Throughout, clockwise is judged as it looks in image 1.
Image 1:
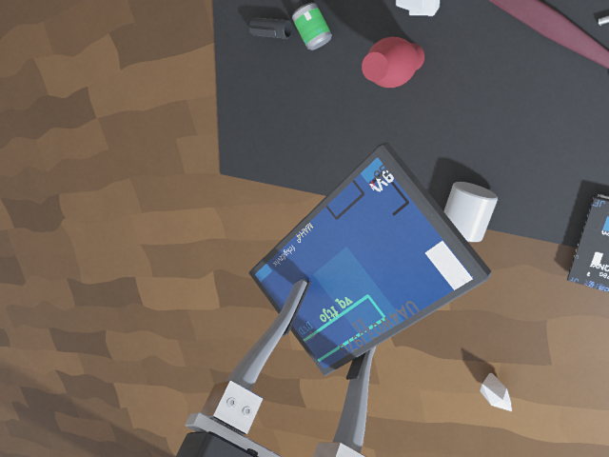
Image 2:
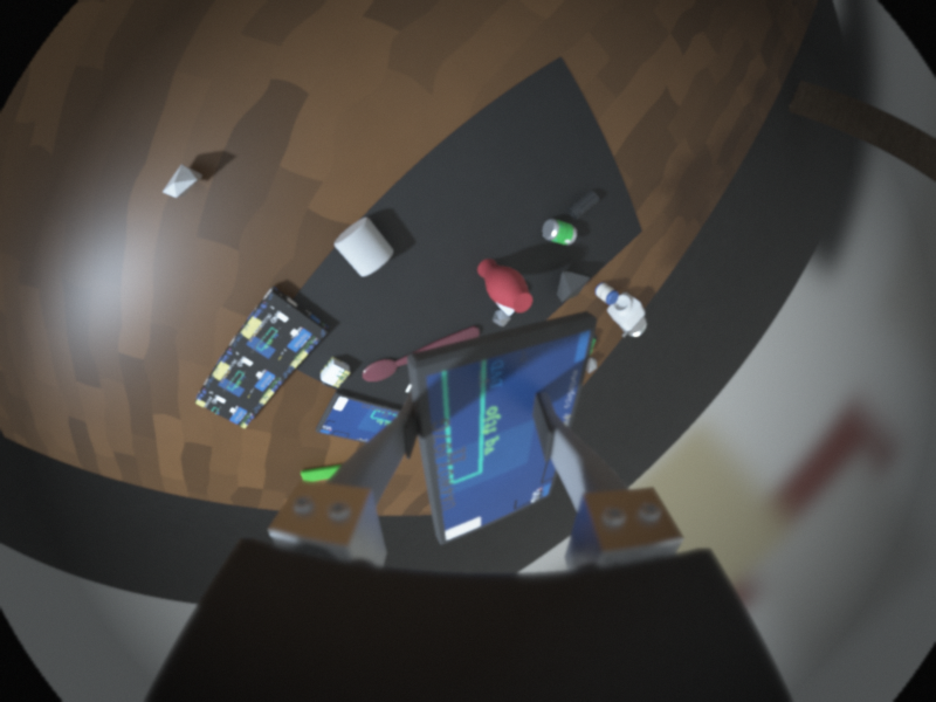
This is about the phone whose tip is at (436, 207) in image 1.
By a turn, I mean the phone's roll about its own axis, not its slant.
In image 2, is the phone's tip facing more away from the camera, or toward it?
away
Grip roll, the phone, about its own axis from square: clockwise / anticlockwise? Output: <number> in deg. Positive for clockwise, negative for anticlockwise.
28
